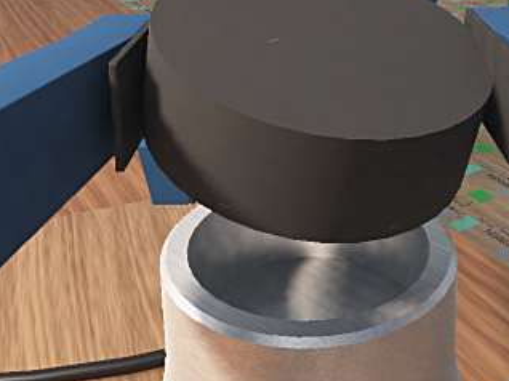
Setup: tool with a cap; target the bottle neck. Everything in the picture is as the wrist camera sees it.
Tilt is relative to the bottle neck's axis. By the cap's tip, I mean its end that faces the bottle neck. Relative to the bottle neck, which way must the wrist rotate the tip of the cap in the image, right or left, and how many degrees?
Right, 11 degrees

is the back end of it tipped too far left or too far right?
right

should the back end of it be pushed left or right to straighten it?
left

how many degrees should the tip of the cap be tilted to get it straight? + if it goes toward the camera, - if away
+12°

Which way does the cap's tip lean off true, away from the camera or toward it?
Away

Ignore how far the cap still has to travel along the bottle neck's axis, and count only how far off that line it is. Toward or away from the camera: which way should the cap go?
Toward the camera

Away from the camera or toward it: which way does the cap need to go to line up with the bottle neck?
toward

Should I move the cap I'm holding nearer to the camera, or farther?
I should move it nearer.
